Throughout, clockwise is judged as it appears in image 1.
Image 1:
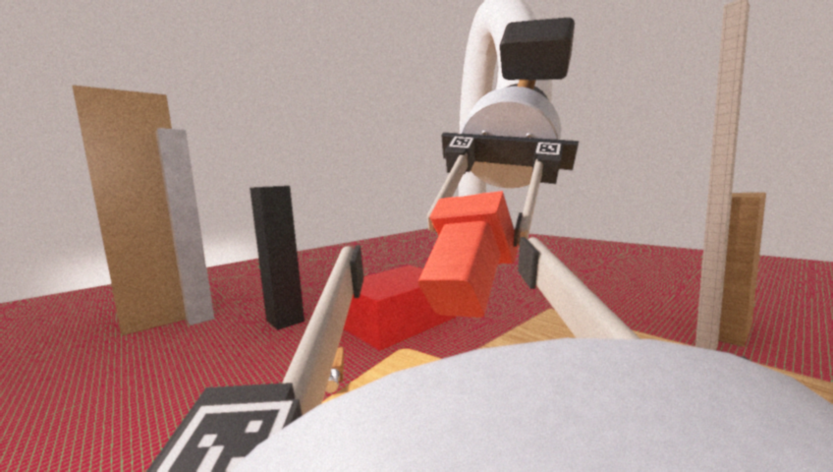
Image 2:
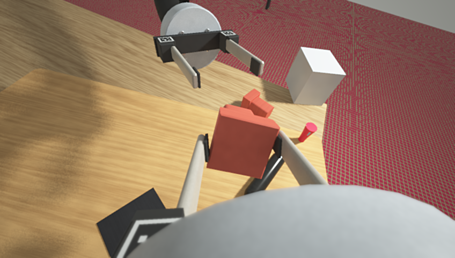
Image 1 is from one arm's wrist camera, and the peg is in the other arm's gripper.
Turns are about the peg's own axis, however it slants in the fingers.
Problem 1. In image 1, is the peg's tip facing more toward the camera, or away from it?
Toward
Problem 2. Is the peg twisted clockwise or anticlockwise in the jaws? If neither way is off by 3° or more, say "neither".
Anticlockwise
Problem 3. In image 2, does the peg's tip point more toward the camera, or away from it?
Away
